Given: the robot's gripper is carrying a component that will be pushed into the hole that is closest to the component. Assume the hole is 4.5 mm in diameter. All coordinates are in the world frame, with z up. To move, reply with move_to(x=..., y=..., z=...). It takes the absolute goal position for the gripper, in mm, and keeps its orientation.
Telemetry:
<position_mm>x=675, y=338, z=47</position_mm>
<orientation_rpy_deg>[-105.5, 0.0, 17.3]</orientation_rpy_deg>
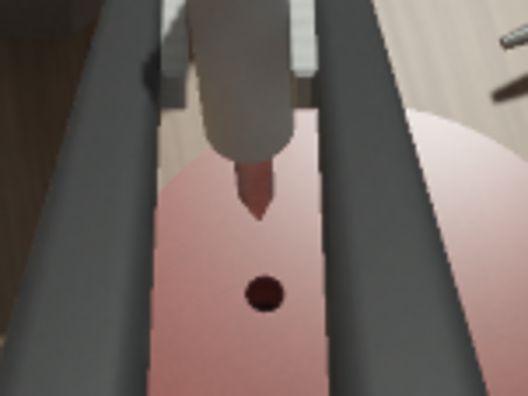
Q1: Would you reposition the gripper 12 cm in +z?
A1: move_to(x=675, y=338, z=167)
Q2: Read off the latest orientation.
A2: [-105.5, 0.0, 17.3]
